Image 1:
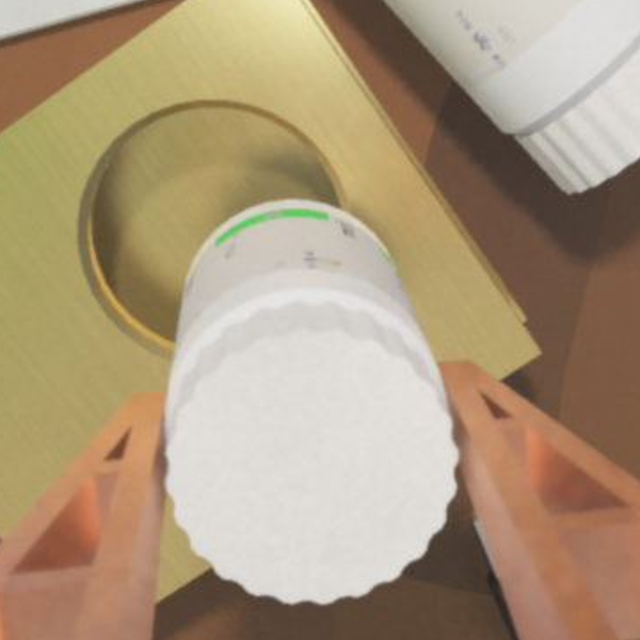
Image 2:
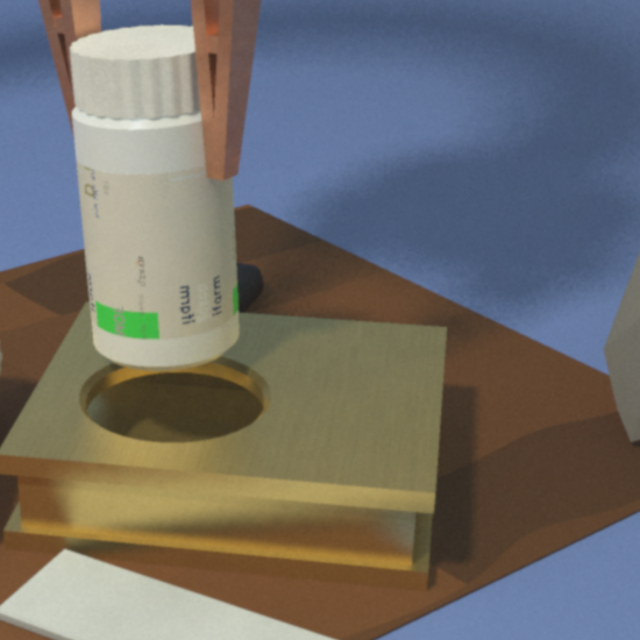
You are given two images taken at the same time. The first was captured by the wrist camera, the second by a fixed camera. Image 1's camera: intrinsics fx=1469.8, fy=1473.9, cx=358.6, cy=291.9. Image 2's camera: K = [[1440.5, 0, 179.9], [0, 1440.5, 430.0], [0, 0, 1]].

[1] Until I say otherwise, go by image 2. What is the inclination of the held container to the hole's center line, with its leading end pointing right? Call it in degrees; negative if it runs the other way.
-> 2.7
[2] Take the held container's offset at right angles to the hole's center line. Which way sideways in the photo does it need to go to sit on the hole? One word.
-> right
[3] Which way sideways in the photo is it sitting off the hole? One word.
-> left
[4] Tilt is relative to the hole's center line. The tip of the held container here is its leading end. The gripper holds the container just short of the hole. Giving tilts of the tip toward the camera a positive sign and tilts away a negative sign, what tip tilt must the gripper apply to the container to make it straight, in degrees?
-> -2.5°
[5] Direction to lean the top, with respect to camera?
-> Toward the camera.
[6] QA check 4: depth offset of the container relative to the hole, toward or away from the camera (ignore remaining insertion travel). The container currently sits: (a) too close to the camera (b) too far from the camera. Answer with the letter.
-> b
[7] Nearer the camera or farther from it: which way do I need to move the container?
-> Nearer the camera.
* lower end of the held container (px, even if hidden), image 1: (292, 304)
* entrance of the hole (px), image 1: (215, 237)
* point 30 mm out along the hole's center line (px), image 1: (197, 286)
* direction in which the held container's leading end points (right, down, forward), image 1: [-0.08, -0.25, 0.96]
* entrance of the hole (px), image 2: (175, 394)
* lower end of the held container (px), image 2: (166, 343)
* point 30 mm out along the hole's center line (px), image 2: (173, 271)
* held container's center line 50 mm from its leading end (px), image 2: (152, 133)
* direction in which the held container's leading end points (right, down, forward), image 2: [0.06, 0.89, 0.46]
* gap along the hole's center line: 5.2 mm
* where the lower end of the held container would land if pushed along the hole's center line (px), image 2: (167, 363)
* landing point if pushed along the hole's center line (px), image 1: (293, 295)
